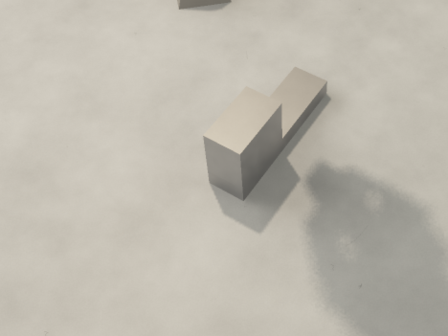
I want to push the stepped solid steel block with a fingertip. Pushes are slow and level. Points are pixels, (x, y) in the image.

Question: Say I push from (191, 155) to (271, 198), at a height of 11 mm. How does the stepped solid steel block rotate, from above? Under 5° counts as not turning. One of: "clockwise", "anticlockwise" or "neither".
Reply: anticlockwise

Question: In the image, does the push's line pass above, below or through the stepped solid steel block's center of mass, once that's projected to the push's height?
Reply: Below it

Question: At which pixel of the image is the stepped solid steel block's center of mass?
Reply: (256, 133)

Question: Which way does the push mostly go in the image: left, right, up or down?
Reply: right
